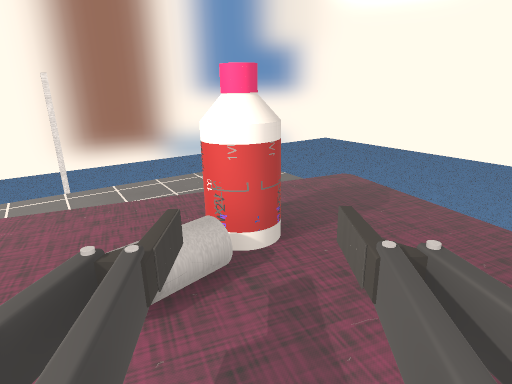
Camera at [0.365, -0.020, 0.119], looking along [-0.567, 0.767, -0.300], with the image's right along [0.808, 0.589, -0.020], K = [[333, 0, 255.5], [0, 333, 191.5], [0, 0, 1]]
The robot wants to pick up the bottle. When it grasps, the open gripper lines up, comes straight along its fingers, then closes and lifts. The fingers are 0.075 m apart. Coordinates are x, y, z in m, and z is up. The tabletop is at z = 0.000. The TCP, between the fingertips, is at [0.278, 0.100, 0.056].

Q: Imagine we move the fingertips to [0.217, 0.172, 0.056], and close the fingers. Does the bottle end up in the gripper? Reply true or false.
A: false

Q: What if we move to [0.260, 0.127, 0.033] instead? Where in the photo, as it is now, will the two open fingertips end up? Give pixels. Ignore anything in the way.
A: [199, 240] and [325, 238]

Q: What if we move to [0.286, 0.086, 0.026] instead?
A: [177, 298] and [339, 296]

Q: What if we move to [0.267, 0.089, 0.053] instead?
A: [151, 234] and [307, 232]

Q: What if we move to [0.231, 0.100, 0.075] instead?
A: [120, 175] and [257, 172]
